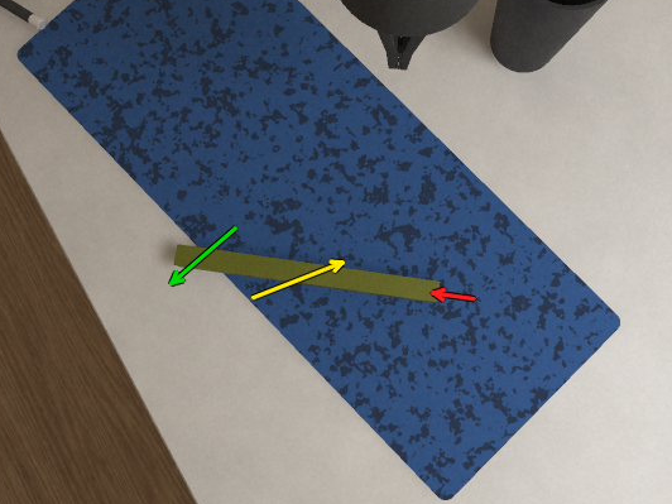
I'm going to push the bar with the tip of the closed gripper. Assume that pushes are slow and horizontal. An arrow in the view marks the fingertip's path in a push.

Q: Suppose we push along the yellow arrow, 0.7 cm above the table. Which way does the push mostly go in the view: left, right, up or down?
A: right

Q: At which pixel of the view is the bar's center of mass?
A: (307, 274)

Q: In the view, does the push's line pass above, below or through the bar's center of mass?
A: Through it

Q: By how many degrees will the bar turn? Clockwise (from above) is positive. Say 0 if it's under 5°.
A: 0
